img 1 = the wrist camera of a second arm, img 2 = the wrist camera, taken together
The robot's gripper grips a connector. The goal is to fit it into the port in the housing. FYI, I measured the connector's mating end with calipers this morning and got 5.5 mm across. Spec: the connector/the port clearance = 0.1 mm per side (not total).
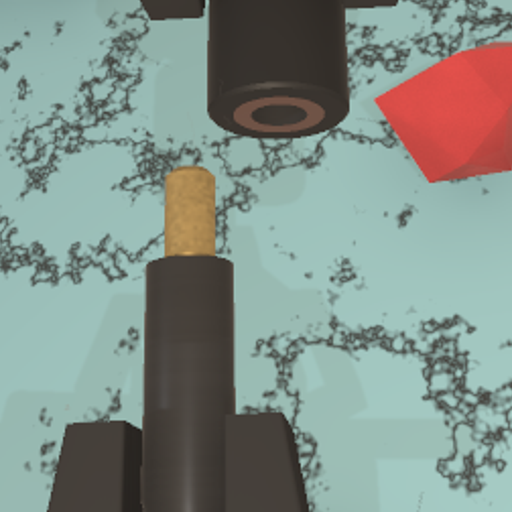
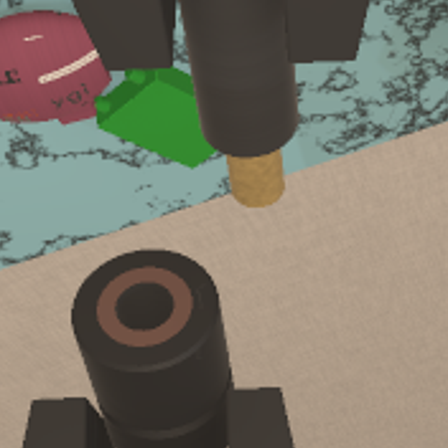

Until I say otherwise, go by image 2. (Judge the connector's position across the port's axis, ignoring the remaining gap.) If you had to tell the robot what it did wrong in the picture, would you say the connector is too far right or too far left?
I'd say it's too far right.
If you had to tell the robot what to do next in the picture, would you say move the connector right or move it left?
I'd say move it left.
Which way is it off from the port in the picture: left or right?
Right
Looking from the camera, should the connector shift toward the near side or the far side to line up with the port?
Near side
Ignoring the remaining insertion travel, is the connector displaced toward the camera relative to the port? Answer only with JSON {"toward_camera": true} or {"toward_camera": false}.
{"toward_camera": false}
